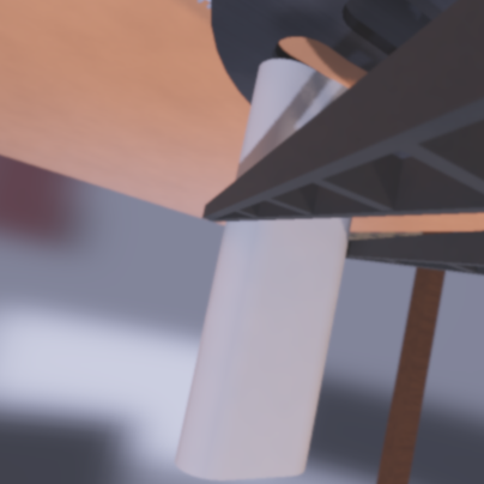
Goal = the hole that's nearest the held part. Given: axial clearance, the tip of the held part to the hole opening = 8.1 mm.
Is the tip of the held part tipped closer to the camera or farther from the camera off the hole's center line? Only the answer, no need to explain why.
closer

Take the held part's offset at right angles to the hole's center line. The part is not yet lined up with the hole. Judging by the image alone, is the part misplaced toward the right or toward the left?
Toward the left

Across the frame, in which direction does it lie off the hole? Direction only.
left

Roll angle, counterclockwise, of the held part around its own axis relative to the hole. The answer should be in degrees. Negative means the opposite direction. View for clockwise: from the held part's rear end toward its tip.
+1

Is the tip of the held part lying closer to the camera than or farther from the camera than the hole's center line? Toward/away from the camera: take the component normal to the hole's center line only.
closer

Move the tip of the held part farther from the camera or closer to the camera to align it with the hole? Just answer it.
farther

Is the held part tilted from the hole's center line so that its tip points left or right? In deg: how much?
1 deg left
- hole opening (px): (332, 72)
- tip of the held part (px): (318, 90)
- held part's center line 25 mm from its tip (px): (303, 165)
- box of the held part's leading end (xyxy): [259, 59, 373, 115]
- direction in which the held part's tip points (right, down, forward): [0.20, -0.98, 0.09]
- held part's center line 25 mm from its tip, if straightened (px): (301, 164)
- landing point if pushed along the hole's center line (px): (323, 66)
